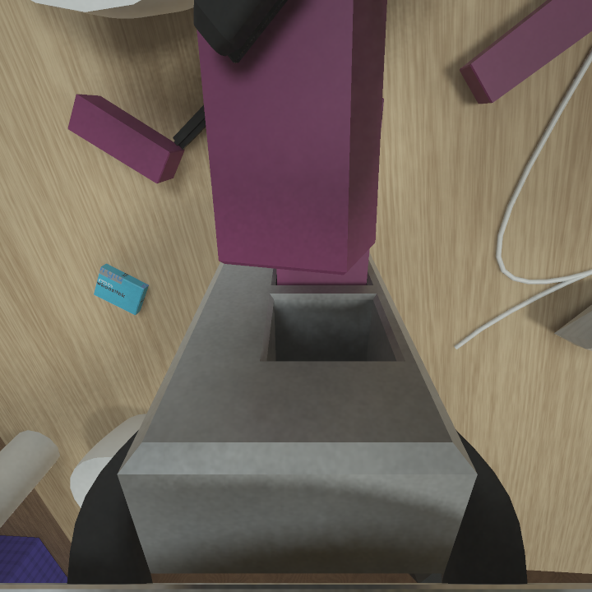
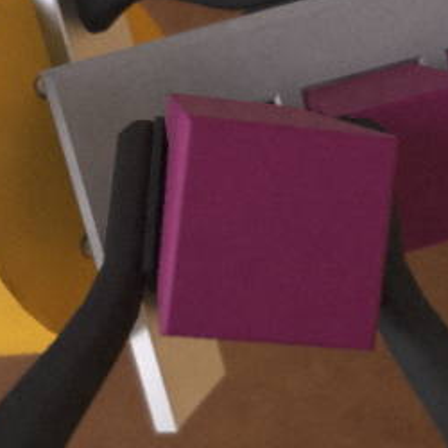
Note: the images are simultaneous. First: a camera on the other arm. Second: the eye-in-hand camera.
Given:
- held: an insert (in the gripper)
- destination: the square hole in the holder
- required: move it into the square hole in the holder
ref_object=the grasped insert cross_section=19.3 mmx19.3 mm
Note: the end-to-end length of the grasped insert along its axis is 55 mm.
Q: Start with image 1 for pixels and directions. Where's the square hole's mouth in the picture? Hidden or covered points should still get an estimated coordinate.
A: (327, 322)
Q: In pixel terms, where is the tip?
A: (303, 254)
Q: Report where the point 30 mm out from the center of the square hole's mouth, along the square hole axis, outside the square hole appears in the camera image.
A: (335, 140)
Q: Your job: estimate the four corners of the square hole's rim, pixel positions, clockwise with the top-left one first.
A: (273, 295), (373, 295), (397, 357), (266, 357)
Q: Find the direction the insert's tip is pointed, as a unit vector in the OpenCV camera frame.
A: [0.02, 0.95, 0.32]
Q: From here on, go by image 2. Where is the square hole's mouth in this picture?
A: (233, 171)
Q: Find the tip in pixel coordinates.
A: (224, 161)
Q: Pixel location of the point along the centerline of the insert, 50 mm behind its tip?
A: (274, 225)
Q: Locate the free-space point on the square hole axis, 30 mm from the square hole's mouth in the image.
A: (228, 214)
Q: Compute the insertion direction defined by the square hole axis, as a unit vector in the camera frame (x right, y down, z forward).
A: [0.00, -0.07, 1.00]
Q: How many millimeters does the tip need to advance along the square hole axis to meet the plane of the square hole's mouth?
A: 12.9 mm
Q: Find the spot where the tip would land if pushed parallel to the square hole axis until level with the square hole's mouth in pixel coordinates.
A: (227, 147)
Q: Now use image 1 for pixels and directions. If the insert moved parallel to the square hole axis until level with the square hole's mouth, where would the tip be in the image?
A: (303, 322)
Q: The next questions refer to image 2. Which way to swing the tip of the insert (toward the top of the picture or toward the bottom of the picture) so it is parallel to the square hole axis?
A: up
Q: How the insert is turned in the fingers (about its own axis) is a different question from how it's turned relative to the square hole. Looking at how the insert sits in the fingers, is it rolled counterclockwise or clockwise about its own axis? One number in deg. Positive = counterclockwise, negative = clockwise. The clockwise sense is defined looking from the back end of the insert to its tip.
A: -7
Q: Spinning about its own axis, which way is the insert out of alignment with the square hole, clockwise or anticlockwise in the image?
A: It's out clockwise.
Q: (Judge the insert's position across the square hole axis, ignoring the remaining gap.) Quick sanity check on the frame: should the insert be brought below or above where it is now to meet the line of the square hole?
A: Below
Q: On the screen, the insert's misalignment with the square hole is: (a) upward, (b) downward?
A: (a) upward
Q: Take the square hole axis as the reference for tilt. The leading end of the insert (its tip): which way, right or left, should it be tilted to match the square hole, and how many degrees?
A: Right, 7°
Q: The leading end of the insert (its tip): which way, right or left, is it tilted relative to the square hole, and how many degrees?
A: Left, 7°
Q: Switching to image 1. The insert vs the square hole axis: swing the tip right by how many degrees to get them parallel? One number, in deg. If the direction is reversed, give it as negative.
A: -2
